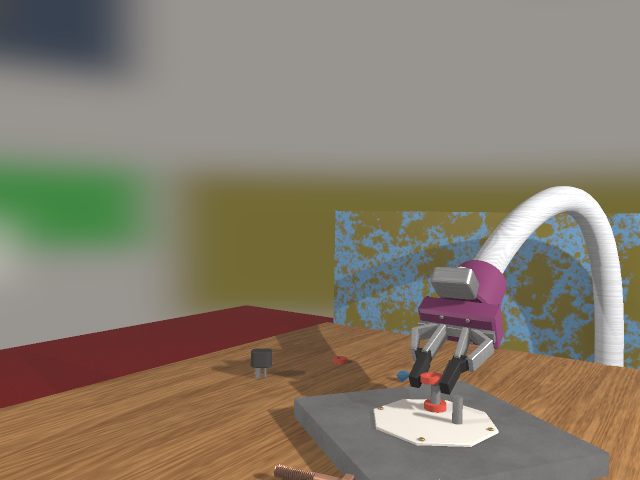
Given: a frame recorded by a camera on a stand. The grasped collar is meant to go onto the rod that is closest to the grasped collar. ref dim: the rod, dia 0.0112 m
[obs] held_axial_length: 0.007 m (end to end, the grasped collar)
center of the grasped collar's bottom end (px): (431, 381)
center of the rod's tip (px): (435, 384)
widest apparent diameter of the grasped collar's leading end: 23 px
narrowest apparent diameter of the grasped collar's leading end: 6 px
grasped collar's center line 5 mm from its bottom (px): (431, 377)
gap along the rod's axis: 6.7 mm
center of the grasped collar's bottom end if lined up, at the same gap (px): (435, 379)
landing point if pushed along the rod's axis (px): (431, 387)
